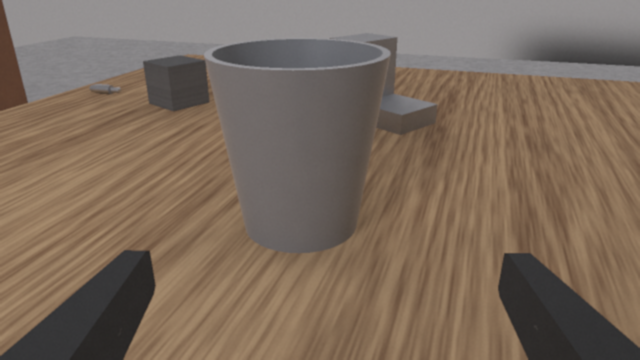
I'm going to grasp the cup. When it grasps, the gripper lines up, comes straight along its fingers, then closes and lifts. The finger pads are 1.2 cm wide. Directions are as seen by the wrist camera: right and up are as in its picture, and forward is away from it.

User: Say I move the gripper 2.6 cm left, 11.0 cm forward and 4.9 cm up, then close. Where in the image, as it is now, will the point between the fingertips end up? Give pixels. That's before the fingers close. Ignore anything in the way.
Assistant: [265, 117]

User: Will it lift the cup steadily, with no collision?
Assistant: No

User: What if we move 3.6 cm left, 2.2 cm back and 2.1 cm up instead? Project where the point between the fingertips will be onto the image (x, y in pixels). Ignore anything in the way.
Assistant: [129, 177]

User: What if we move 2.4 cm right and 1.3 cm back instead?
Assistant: [445, 281]

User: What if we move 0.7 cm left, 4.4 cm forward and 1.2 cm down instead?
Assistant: [301, 282]

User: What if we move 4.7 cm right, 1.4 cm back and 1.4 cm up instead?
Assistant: [563, 210]

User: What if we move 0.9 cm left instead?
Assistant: [288, 269]

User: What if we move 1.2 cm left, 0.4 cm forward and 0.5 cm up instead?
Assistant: [273, 245]

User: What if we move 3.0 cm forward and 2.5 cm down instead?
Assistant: [324, 335]

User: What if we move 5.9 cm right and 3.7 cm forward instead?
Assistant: [520, 247]
